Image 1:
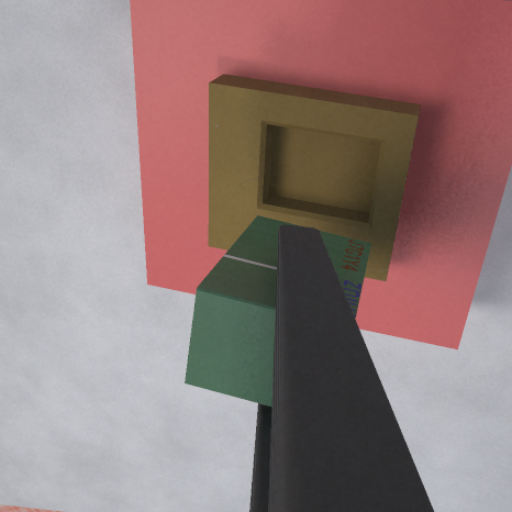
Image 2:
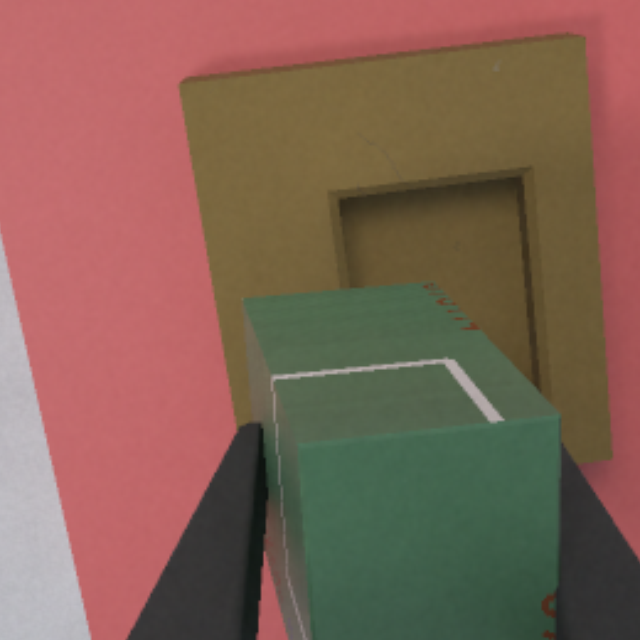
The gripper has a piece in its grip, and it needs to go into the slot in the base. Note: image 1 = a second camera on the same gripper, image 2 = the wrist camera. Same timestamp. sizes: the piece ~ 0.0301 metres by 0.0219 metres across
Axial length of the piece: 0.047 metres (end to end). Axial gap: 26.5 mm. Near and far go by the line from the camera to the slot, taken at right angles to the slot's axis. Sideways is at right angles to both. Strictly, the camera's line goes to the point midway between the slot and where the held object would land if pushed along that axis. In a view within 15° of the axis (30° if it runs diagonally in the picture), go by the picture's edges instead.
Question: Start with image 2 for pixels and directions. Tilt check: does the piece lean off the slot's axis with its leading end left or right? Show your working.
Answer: Leading end at (346, 413)
30 mm back along its center line: (398, 516)
If it were straight, that would be at (355, 511)
The difference has a component of 39.6 px right
At about 10.41 px/mm, that's 39.6 / 10.41 = 3.8 mm
Its rear end leans asin(3.8 / 30) = 7° that way, so its leading end points left
So: left
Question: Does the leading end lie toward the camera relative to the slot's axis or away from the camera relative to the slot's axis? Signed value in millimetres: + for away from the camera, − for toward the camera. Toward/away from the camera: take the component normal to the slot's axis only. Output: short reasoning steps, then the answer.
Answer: Image 2: leading end at (346, 413), slot at (444, 309)
Image 1: leading end at (306, 267), slot at (317, 176)
Let g be the gap along the axis, d the offset away from image 2's camera, and s the offset to the right in image 2
s ≈ -15.2 mm
In image 2 it looks 6.6 mm out along the axis: 0.26 g + 0.95 d + 0.16 s = 6.6
In image 1 it looks 21.8 mm out along the axis: 0.4 g - 0.45 d - 0.79 s = 21.8
Solving: g = 26.9 mm, d = 2.1 mm
So: 2.1
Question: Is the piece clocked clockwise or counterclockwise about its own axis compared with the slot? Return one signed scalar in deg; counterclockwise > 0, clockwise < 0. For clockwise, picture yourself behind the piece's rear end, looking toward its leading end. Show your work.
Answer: Across its leading end, its midline runs from (252, 423) to (437, 403)
Matched to the slot, that would run from (253, 430) to (436, 397)
So it's rolled about 4° clockwise
So: -4
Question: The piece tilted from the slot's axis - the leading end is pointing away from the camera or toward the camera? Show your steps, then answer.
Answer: If it were straight, the piece would be seen about 18° from end-on
It's seen about 22° from end-on
Its rear end leans 22 - 18 = 4° away from the camera, so its leading end points toward the camera
So: toward
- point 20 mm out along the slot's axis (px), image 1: (301, 203)
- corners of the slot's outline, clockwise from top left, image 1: (265, 125), (380, 144), (367, 224), (261, 205)
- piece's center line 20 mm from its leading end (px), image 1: (291, 299)
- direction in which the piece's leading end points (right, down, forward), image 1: [0.16, -0.39, 0.91]
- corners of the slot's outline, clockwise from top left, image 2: (338, 200), (524, 177), (544, 411), (369, 434)
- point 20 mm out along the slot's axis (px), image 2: (461, 349)
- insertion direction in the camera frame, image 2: [-0.10, -0.33, 0.94]
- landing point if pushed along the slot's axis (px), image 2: (340, 352)
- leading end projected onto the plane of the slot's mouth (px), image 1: (325, 224)
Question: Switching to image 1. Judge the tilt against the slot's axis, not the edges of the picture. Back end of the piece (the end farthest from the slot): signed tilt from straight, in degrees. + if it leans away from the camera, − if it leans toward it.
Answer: -8°
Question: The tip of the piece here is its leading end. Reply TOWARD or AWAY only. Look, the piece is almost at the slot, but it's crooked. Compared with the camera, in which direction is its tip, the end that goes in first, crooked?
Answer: AWAY
